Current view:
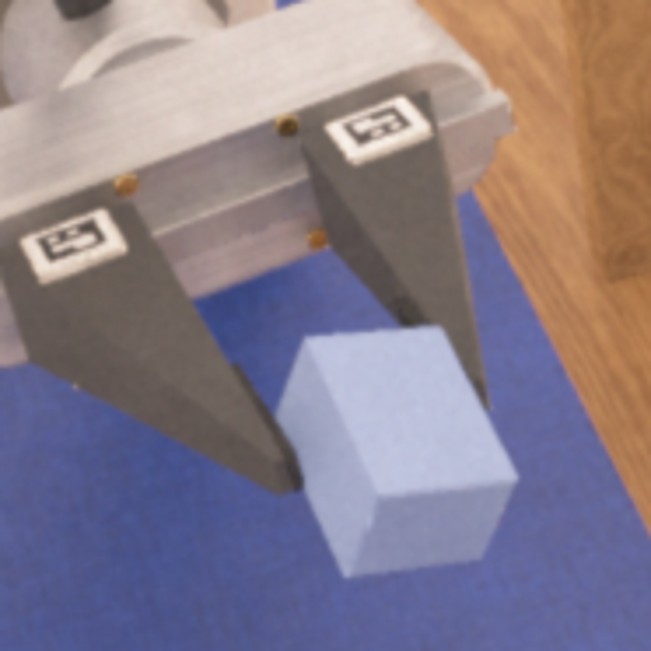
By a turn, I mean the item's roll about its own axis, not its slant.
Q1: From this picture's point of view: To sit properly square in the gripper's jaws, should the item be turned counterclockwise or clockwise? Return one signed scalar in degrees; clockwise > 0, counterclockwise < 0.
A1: -23
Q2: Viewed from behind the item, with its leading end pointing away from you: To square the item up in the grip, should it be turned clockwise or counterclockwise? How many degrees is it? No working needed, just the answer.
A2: 23 degrees clockwise
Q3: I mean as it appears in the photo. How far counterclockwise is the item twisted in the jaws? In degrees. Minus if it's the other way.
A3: -23
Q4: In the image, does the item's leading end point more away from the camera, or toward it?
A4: toward
